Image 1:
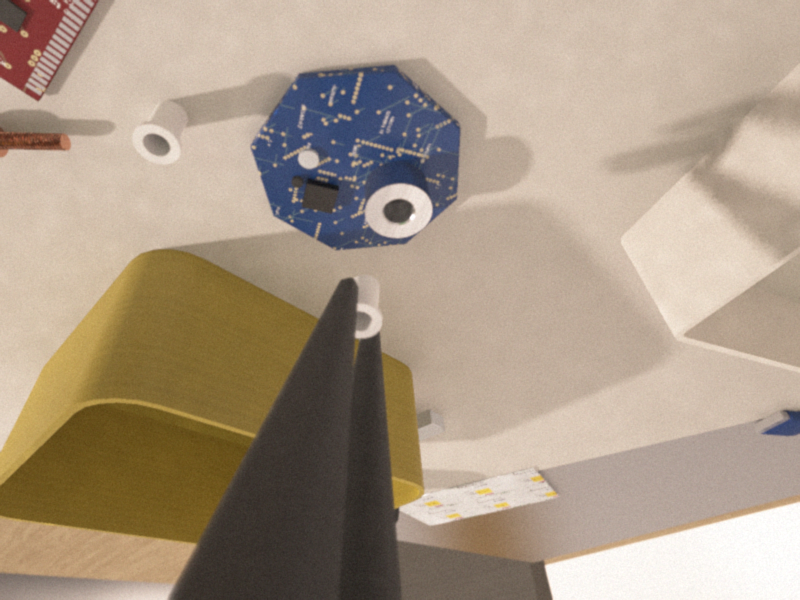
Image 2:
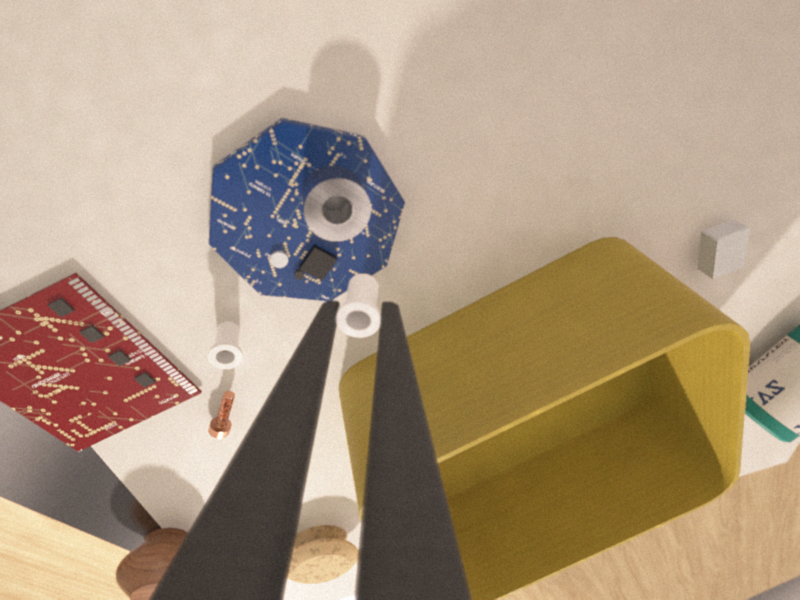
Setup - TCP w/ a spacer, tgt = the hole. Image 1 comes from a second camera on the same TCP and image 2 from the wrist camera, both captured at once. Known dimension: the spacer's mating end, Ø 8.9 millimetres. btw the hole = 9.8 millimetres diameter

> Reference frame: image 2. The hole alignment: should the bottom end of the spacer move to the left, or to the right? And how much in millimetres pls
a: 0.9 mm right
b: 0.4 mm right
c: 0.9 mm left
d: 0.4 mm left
c
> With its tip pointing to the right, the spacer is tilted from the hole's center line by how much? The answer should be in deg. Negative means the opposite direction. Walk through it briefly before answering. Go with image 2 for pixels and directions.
Tip at (363, 286)
10 mm back along its center line: (360, 306)
If it were straight, that would be at (369, 305)
The difference has a component of 8.7 px to the left
At about 3.53 px/mm, that's 8.7 / 3.53 = 2.5 mm
Its rear end leans asin(2.5 / 10) = 14° that way, so its tip points to the right
Answer: 14
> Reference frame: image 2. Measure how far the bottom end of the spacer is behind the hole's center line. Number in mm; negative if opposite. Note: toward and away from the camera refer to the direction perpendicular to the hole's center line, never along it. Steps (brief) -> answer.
Image 2: tip at (363, 286), hole at (337, 211)
Image 1: tip at (364, 287), hole at (398, 212)
Let g be the gap along the axis, d the offset away from image 2's camera, and s the offset to the right in image 2
s ≈ 0.9 mm
In image 2 it looks 23.3 mm out along the axis: 0.41 g + 0.91 d - 0.01 s = 23.3
In image 1 it looks 20.8 mm out along the axis: 0.62 g + 0.33 d + 0.71 s = 20.8
Solving: g = 24.8 mm, d = 14.4 mm
Answer: 14.4
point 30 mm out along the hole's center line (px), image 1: (406, 279)
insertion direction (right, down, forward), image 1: [-0.07, -0.76, 0.65]
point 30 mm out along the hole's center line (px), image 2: (351, 255)
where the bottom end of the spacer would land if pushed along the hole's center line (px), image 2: (351, 247)
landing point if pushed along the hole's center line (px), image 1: (363, 233)
